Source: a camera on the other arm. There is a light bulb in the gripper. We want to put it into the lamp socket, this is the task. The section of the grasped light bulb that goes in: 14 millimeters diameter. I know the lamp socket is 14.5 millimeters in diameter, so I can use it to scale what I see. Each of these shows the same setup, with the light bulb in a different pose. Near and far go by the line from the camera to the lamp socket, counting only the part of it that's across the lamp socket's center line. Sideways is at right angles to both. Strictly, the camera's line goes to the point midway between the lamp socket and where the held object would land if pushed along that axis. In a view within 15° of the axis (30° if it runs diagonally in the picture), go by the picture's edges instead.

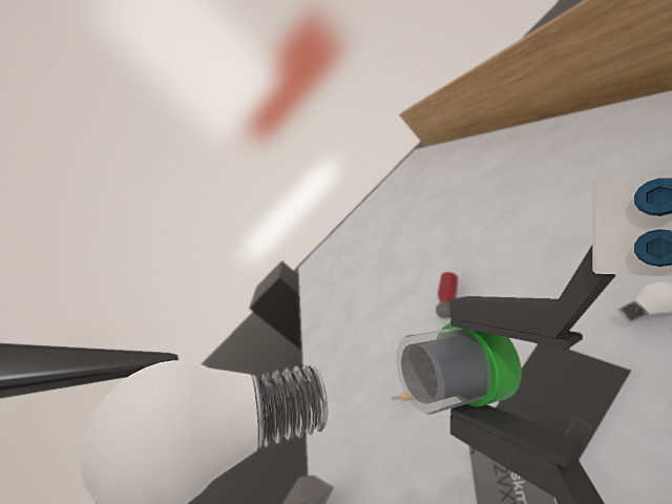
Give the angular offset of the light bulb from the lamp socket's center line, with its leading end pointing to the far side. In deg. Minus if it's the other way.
0
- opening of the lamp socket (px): (417, 373)
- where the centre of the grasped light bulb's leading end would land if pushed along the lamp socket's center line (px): (417, 373)

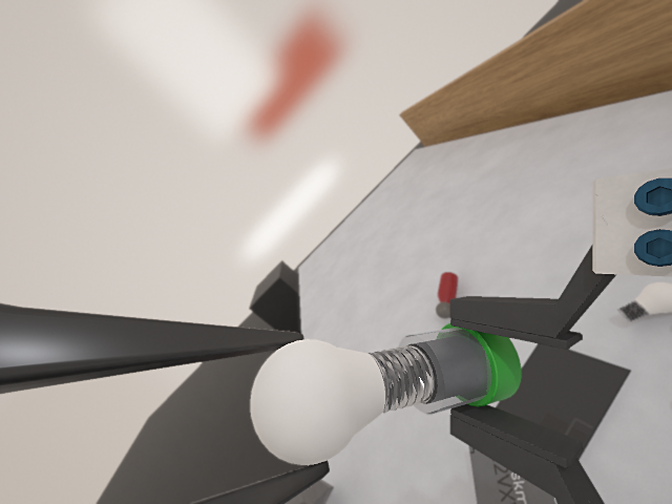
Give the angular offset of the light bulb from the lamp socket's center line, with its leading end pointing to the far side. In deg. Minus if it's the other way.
0
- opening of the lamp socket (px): (417, 373)
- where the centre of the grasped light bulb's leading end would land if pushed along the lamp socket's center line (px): (418, 372)

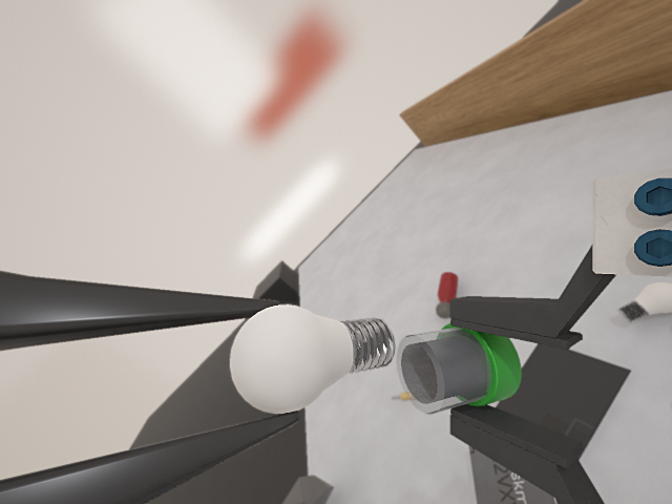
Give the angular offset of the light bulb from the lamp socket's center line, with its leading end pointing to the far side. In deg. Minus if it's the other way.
8
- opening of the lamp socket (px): (417, 373)
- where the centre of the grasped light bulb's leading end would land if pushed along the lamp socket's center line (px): (391, 339)

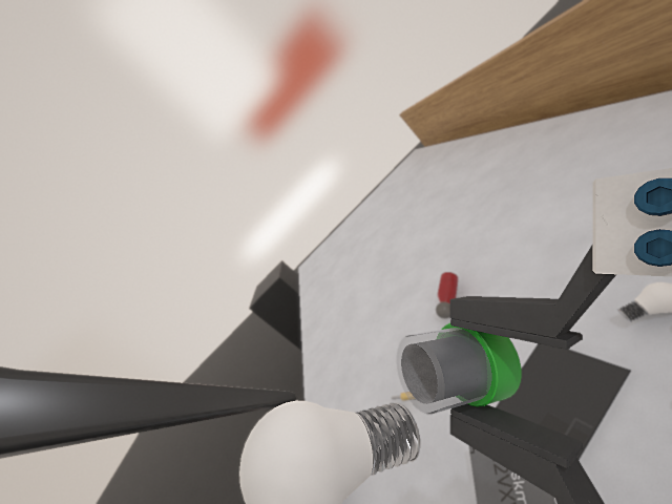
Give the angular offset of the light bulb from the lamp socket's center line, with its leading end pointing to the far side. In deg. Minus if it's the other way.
3
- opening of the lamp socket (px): (417, 373)
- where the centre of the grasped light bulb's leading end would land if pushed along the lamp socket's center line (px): (412, 427)
